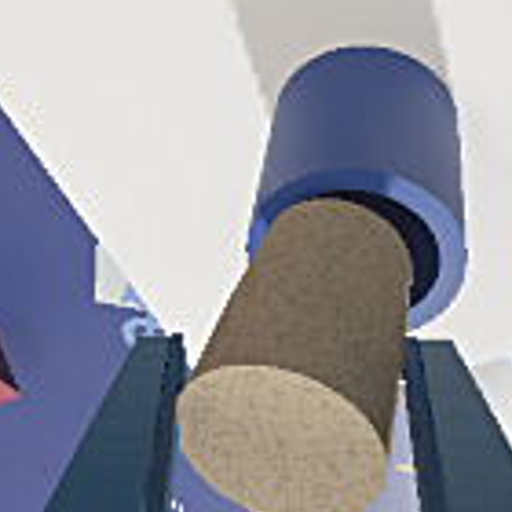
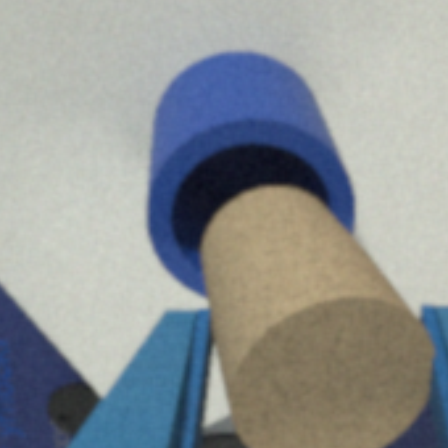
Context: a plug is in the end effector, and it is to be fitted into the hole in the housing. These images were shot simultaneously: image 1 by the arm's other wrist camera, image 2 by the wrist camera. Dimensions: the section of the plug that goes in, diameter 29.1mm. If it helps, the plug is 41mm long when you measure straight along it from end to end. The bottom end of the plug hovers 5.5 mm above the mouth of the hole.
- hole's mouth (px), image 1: (354, 258)
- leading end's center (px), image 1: (337, 259)
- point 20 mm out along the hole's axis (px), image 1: (348, 338)
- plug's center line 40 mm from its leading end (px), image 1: (279, 440)
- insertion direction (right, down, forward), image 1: [0.16, -0.50, 0.85]
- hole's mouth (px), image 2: (251, 217)
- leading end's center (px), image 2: (270, 250)
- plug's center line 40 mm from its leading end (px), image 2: (333, 383)
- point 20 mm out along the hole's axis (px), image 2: (260, 273)
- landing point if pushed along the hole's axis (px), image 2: (267, 236)
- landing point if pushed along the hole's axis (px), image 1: (339, 239)

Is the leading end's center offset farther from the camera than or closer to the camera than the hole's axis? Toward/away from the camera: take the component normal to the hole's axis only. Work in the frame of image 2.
farther

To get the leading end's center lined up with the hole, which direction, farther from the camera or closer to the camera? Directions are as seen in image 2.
closer

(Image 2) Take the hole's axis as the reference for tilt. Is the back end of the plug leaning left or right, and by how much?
Right, 8°

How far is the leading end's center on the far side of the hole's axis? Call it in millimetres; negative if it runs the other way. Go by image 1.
-4

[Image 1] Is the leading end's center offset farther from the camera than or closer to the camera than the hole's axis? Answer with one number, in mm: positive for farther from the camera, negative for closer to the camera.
-4
